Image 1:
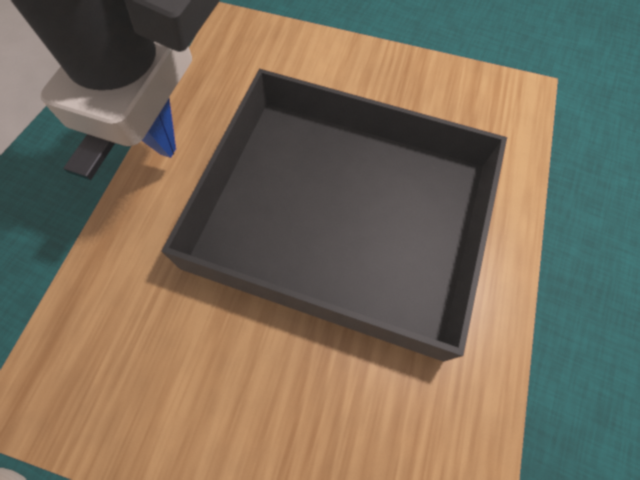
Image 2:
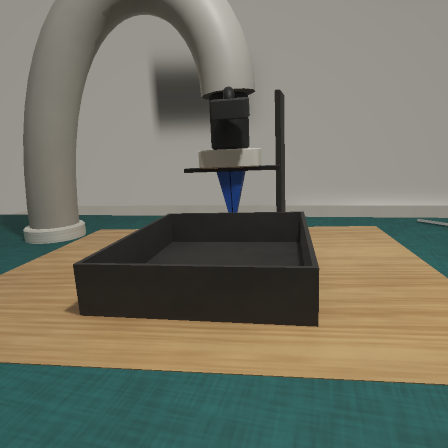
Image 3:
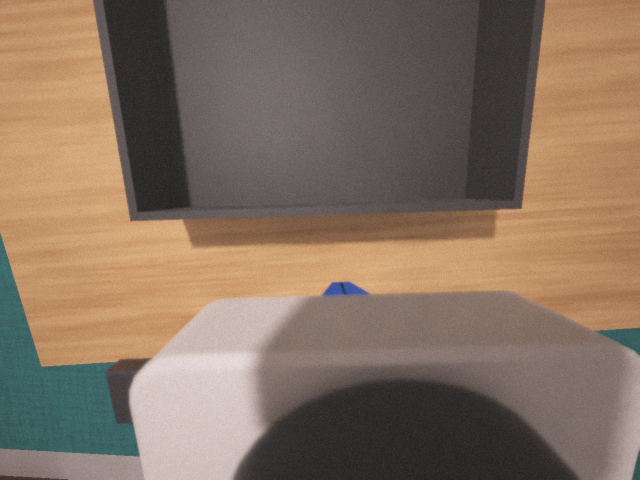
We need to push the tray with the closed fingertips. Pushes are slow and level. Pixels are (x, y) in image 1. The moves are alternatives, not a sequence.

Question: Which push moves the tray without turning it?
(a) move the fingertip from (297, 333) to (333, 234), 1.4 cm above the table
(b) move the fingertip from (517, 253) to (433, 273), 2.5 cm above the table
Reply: (a)

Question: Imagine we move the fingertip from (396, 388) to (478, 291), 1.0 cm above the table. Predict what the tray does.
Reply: It slides, and turns counterclockwise by about 25° (seen from above).

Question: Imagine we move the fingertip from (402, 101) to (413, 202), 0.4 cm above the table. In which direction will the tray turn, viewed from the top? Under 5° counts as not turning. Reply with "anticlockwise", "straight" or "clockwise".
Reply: clockwise

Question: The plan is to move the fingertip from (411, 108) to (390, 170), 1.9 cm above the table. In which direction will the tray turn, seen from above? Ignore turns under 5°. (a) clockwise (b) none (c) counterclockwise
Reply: a

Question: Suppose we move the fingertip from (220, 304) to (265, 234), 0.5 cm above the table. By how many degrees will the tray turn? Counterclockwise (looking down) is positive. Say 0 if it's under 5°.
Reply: -12

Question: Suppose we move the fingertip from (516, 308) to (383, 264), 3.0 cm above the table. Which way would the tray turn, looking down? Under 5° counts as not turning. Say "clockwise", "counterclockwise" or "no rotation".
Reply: clockwise
